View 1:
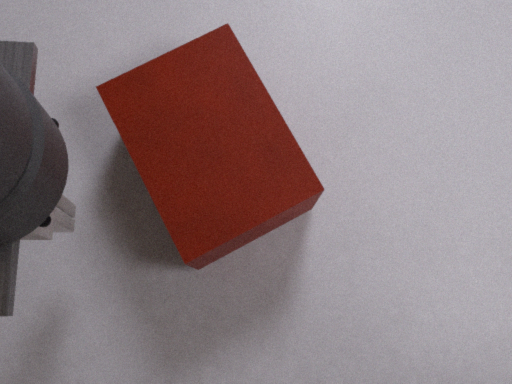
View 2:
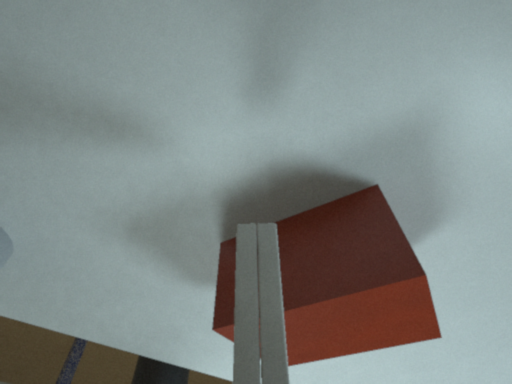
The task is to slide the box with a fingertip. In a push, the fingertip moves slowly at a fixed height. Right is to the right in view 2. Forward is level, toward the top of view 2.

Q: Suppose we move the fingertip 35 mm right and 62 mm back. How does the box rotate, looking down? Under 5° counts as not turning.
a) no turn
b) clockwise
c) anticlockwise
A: a
